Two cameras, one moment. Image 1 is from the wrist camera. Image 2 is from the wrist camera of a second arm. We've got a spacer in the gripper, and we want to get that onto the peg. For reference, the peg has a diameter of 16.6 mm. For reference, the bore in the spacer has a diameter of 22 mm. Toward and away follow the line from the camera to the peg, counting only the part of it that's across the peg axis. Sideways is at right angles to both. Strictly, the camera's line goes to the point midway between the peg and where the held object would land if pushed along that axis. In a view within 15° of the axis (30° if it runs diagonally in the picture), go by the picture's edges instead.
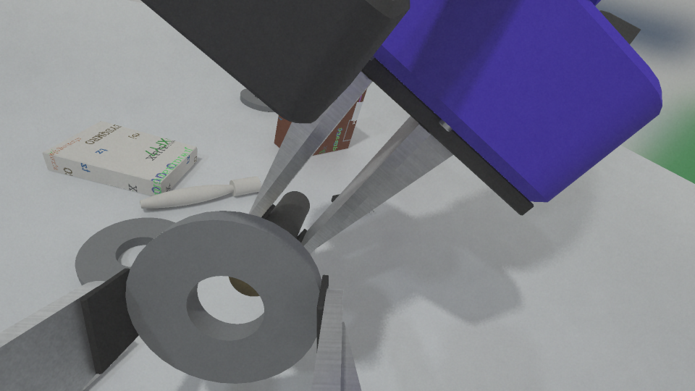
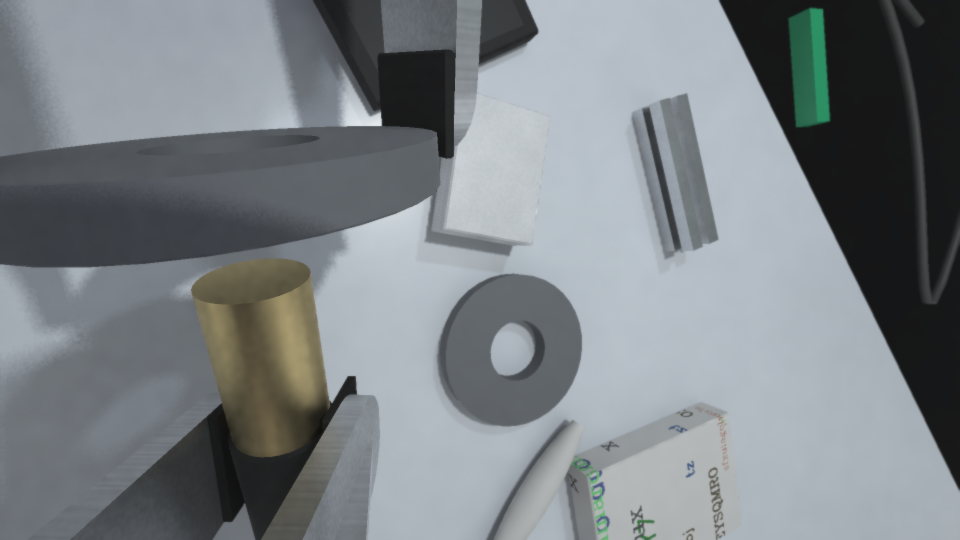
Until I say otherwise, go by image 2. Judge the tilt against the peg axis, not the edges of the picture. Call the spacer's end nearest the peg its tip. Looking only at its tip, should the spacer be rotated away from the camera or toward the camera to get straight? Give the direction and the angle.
Away from the camera, 3°
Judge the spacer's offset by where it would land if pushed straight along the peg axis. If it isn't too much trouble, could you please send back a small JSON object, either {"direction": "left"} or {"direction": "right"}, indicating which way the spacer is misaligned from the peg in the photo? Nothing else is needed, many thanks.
{"direction": "right"}
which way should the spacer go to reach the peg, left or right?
left
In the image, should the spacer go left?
Yes
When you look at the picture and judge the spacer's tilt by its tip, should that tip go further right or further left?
The tip should go further left.
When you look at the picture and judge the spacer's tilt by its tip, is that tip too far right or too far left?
The tip is too far right.
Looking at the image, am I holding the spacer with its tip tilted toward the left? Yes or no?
No
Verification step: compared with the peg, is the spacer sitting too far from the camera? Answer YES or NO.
NO
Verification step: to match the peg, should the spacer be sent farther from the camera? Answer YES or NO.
YES
